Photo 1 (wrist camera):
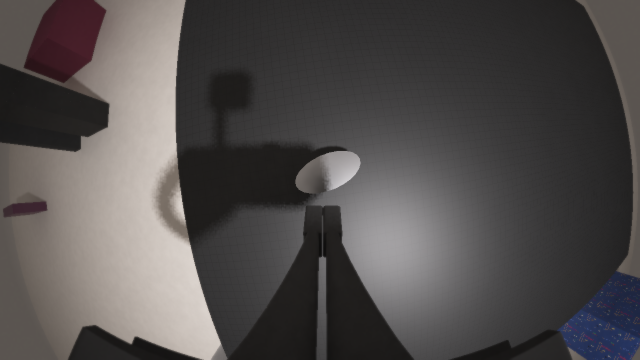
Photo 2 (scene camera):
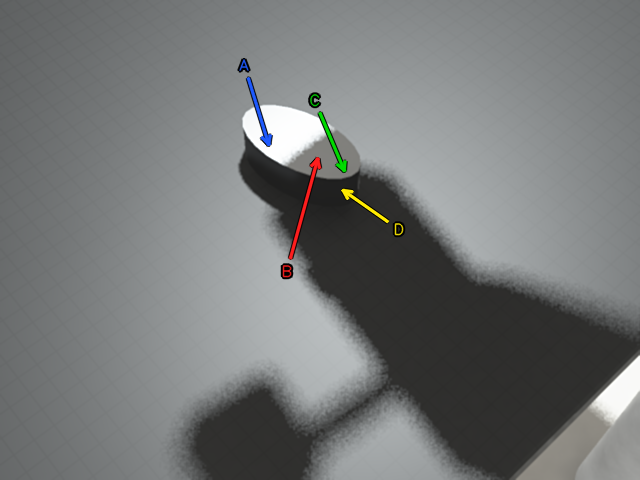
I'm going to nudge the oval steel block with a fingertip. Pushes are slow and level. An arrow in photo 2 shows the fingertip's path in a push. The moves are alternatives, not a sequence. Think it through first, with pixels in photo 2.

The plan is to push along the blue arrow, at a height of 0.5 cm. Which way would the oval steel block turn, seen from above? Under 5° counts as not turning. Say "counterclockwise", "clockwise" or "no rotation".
Center of mass: (300, 155)
Path: (248, 78) to (268, 144)
Looking along the push, its line passes 1.5 cm right of the center of mass.
Pushing on the right turns it counterclockwise.
Answer: counterclockwise

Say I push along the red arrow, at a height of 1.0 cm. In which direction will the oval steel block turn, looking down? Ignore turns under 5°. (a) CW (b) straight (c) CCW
Center of mass: (300, 155)
Path: (290, 257) to (317, 159)
Looking along the push, its line passes 1.0 cm right of the center of mass.
Pushing on the right turns it counterclockwise.
Answer: c
